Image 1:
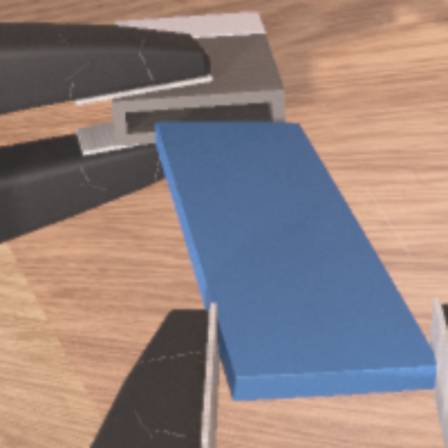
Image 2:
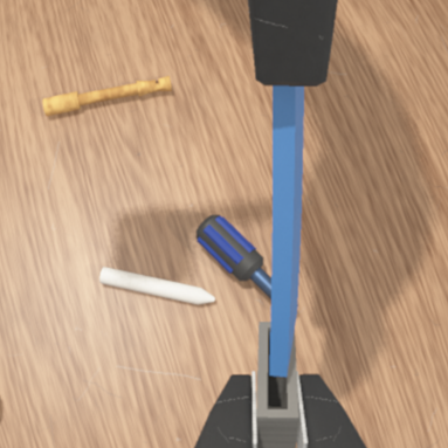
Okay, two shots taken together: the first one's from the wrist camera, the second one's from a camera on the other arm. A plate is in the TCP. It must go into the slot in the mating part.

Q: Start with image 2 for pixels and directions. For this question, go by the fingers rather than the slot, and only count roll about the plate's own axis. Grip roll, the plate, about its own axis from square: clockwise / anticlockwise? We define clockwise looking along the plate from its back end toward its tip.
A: Clockwise
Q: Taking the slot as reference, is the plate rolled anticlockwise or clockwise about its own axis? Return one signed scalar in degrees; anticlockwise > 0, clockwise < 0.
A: -7
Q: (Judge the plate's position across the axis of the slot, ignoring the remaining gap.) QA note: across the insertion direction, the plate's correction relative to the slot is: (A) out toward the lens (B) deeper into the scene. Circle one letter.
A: A
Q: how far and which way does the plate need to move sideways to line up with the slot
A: 2 mm left
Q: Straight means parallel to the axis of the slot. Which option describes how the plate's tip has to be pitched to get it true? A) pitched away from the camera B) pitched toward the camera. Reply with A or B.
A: A
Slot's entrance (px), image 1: [199, 117]
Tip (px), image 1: [227, 131]
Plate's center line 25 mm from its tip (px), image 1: [249, 180]
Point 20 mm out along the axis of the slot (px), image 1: [204, 155]
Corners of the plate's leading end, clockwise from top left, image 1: [156, 122], [298, 122], [296, 141], [155, 141]
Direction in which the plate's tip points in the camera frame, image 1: [-0.15, -0.47, 0.87]
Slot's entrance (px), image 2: [277, 365]
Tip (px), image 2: [284, 341]
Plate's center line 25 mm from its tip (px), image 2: [287, 267]
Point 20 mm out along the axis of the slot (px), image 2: [279, 312]
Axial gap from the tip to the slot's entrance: 4 mm
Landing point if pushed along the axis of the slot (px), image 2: [284, 351]
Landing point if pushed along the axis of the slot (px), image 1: [226, 124]
